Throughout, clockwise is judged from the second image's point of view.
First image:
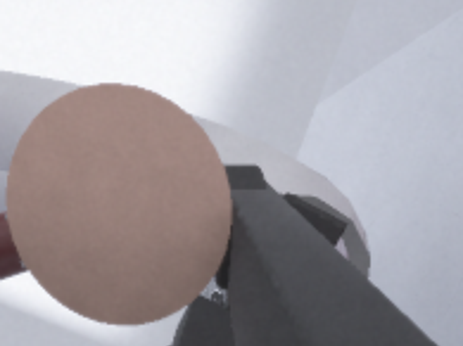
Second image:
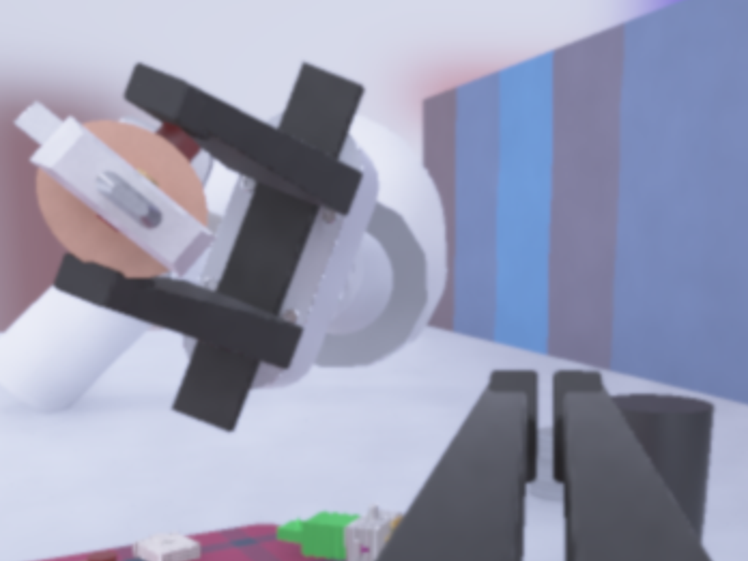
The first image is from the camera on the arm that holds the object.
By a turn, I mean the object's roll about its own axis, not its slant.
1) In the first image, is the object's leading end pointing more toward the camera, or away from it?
away
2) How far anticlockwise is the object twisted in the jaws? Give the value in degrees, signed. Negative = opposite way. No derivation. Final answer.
-19
